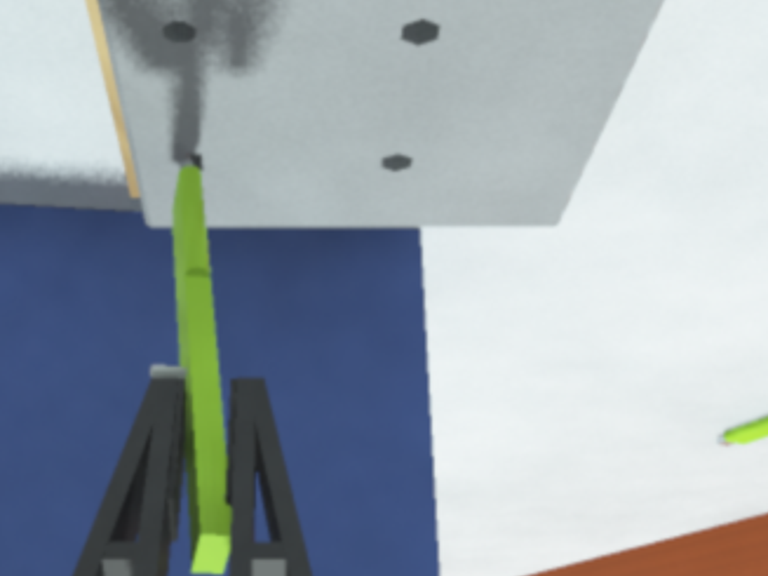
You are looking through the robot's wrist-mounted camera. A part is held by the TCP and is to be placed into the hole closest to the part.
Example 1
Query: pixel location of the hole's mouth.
(195, 162)
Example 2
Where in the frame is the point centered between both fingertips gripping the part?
(208, 400)
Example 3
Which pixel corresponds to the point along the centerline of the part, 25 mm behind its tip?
(193, 288)
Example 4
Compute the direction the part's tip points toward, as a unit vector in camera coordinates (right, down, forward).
[-0.10, -0.69, 0.72]
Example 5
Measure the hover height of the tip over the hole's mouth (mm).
1.9
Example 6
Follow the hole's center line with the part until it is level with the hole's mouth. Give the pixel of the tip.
(185, 160)
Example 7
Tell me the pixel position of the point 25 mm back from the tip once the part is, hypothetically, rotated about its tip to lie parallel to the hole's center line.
(179, 333)
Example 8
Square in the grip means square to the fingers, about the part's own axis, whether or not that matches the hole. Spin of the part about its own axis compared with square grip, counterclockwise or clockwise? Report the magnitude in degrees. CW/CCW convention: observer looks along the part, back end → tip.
Can't tell exactly from this view: probably between 40° clockwise and 4° clockwise. A closer look or another angle would help.
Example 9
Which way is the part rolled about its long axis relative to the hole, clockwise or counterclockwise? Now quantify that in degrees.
Unclear from this view: somewhere between 18° clockwise and 19° counterclockwise. I'd look again from closer, or from another side.
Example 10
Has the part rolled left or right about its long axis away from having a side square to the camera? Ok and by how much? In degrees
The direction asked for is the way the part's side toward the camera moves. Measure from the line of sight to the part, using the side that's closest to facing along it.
Hard to tell from this view: probably between 17° left and 20° right. A closer look or another angle would help.
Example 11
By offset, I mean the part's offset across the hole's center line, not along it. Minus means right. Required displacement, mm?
-1.5 mm
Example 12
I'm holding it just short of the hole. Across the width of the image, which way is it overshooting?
To the left.
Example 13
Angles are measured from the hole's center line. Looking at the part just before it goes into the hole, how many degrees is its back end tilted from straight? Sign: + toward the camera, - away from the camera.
+24°
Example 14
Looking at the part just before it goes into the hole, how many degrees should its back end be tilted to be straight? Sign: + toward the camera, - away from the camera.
-24°
